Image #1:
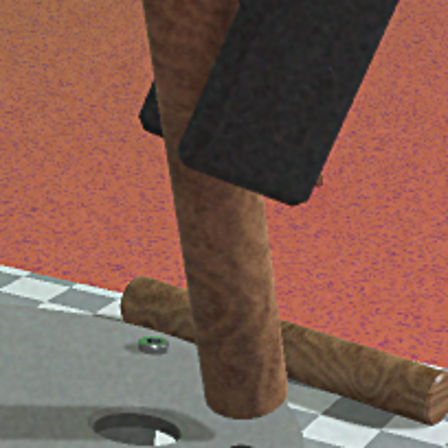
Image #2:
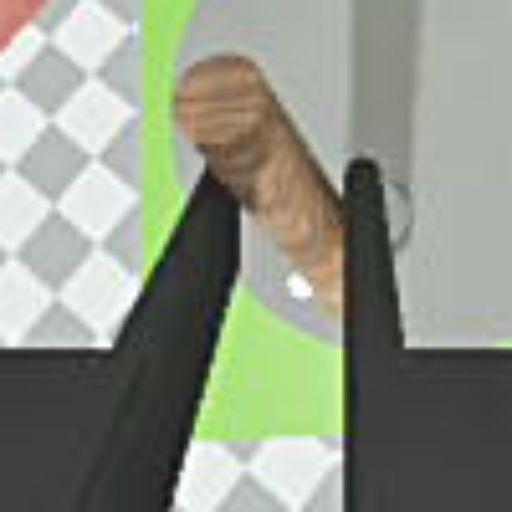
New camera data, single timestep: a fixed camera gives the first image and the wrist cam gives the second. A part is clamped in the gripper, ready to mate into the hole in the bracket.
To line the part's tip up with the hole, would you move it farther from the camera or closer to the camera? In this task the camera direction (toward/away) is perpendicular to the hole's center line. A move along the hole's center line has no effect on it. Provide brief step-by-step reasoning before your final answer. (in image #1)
Tip at (246, 397), hole at (137, 425)
Gap along the axis ≈ 5.0 mm
Pushed straight in, it lands at (243, 427)
Its miss has a component of 9.1 px farther from the camera
Scale that way ≈ 2.59 px/mm
Offset = 9.1 / 2.59 = 3.5 mm
Final answer: closer
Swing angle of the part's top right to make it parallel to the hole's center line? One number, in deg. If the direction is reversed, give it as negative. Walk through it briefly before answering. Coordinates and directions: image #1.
Tip at (246, 397)
50 mm back along its center line: (205, 106)
If it were straight, that would be at (283, 70)
The difference has a component of 74.8 px left
At about 7.33 px/mm, that's 74.8 / 7.33 = 10.2 mm
Its top leans asin(10.2 / 50) = 12° that way, so its tip points right
Final answer: 12
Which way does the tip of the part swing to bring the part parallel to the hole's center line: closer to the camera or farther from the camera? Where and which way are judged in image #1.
closer
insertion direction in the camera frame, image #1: [-0.05, 0.94, 0.33]
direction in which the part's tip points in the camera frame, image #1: [0.20, 0.82, 0.54]
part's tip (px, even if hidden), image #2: (367, 303)
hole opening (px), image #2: (374, 213)
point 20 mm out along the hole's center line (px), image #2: (372, 202)
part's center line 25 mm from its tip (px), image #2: (332, 255)
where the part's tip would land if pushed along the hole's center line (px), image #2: (367, 303)
